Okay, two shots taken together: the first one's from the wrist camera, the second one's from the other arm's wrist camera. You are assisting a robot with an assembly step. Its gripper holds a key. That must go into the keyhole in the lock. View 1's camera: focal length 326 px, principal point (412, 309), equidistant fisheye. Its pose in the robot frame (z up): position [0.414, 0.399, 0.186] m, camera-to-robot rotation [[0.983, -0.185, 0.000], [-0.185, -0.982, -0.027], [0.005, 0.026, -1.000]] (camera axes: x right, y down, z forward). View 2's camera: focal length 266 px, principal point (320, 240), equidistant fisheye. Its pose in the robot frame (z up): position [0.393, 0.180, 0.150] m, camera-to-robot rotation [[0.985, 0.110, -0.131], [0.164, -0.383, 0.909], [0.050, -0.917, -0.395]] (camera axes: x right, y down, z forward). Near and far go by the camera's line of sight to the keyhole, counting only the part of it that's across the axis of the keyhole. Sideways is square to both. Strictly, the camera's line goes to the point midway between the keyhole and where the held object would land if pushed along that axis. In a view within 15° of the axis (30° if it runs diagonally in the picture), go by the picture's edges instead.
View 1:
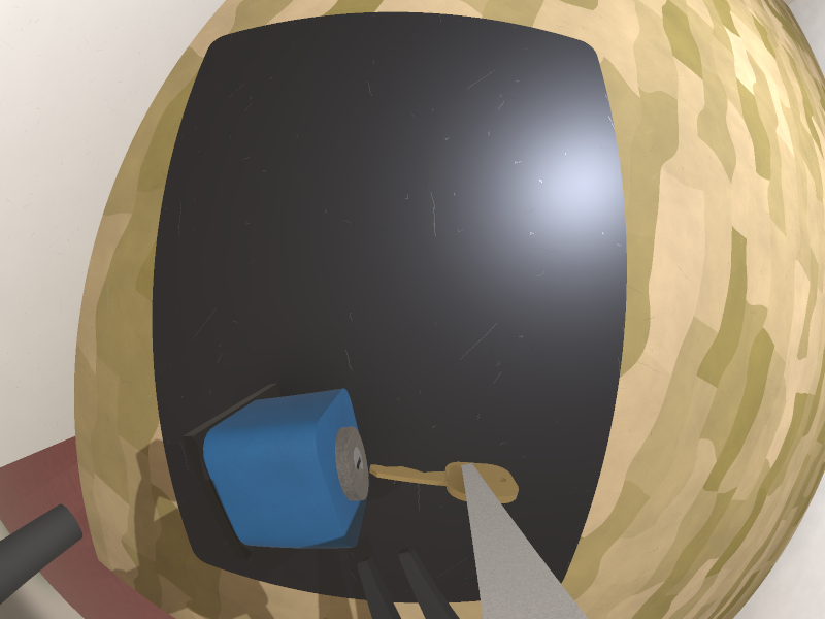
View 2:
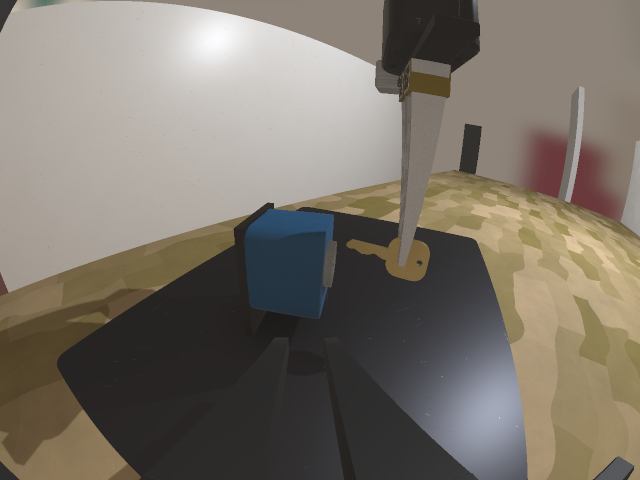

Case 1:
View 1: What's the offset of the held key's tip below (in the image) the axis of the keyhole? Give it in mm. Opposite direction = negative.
3
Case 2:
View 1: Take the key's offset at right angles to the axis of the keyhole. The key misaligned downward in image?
Yes
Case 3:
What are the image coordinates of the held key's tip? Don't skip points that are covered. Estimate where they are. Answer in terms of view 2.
(347, 244)
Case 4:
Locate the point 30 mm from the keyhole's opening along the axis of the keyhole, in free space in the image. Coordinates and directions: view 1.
(431, 452)
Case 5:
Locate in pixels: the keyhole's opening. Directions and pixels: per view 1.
(358, 463)
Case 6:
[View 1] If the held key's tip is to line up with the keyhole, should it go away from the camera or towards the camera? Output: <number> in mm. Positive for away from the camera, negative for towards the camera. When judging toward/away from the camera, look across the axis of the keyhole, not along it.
14
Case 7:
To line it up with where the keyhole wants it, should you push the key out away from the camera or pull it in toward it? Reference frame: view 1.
Push out
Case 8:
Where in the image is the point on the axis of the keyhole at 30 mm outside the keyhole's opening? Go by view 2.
(377, 269)
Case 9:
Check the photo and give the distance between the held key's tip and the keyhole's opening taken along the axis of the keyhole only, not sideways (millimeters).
8
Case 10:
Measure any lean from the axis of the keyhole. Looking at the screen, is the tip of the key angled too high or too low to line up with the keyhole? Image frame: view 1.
Too high
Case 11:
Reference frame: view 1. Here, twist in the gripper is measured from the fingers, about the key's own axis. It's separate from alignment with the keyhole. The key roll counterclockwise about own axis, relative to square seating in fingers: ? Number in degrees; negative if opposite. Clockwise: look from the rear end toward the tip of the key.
0
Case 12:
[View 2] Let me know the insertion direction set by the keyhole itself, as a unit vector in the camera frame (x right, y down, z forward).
[-0.99, -0.11, 0.13]
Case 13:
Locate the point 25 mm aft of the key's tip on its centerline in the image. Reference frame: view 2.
(382, 253)
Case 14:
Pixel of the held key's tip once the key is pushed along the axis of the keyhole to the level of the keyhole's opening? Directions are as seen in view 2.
(336, 242)
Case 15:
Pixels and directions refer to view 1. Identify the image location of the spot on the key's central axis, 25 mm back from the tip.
(437, 477)
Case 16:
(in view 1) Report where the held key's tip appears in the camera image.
(370, 468)
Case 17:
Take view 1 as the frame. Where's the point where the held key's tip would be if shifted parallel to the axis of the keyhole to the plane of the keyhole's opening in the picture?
(350, 470)
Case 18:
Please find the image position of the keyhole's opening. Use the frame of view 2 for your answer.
(333, 264)
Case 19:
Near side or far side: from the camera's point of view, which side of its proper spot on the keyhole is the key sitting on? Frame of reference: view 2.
Near side
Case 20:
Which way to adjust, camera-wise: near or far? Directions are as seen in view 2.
Far.
